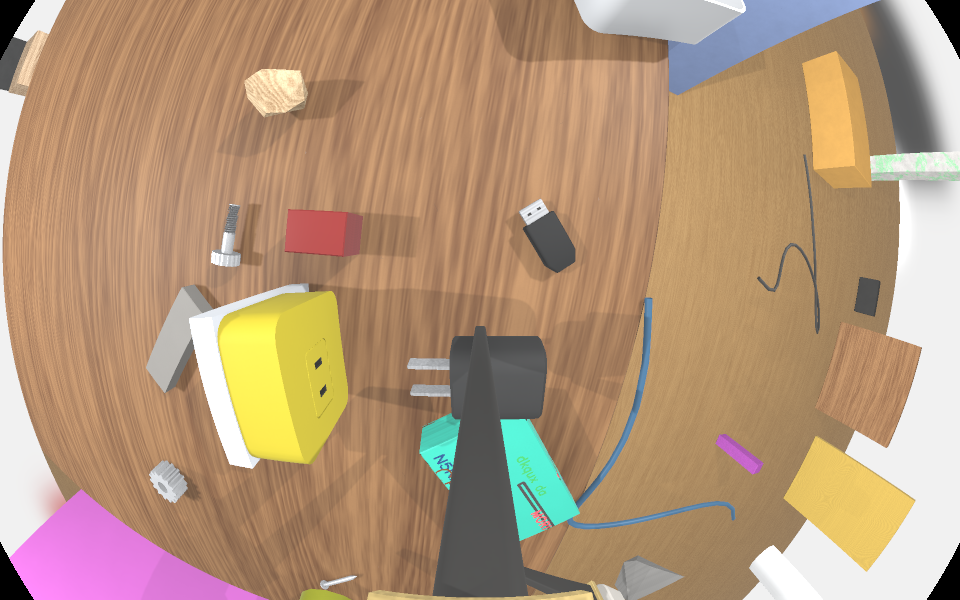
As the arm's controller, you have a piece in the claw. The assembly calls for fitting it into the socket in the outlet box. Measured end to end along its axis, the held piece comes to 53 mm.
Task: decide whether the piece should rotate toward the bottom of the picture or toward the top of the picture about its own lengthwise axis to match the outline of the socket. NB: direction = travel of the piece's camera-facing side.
Up
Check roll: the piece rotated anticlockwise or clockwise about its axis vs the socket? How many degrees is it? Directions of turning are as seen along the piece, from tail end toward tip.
8° anticlockwise
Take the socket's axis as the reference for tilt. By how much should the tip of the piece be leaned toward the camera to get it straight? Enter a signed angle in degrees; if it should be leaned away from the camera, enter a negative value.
4°
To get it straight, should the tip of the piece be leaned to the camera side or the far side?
Lean it 4° to the camera side.
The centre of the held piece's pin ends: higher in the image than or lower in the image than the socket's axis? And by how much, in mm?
0.0 mm
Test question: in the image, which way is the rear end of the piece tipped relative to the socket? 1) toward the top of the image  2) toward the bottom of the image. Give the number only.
2
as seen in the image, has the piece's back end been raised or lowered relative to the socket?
it's been lowered.
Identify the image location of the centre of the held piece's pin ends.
(409, 377)
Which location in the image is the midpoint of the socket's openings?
(320, 377)
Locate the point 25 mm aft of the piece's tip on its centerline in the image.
(471, 378)
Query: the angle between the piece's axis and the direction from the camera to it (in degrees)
78
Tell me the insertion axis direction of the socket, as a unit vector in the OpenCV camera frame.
[-1.00, 0.04, -0.08]
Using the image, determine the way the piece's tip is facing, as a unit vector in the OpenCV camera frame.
[-1.00, 0.00, 0.00]
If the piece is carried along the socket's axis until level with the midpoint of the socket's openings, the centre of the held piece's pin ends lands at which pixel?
(320, 377)
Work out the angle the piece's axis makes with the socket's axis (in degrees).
5
